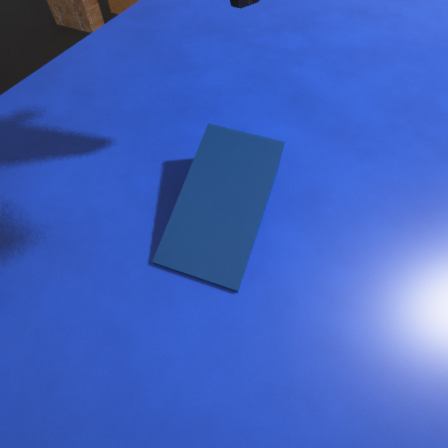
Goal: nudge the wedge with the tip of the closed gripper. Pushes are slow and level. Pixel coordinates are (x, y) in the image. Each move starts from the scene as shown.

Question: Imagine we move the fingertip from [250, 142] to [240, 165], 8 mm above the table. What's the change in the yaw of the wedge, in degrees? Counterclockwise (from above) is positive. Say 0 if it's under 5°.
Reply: 0

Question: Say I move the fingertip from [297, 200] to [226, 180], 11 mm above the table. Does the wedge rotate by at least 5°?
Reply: Yes.

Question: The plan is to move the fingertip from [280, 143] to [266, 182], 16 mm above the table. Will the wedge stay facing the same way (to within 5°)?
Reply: No.
